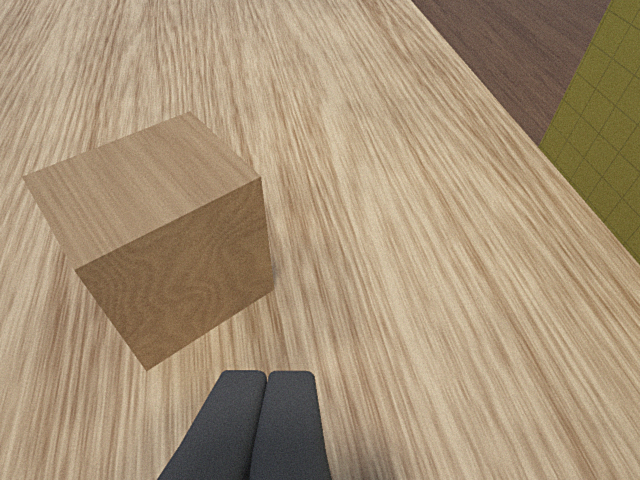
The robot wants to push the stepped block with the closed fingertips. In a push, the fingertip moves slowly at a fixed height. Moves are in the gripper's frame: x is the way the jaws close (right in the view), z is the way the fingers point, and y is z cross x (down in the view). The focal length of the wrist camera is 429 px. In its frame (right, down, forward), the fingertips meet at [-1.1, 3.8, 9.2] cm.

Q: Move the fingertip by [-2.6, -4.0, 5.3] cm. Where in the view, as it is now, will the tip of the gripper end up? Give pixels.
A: [202, 198]

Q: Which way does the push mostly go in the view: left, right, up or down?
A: up

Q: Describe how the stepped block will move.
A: It slides, and turns counterclockwise by about 20° (seen from above).

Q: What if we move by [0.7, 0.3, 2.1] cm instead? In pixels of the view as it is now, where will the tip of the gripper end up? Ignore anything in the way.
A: [303, 375]

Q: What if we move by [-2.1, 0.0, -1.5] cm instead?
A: [143, 466]
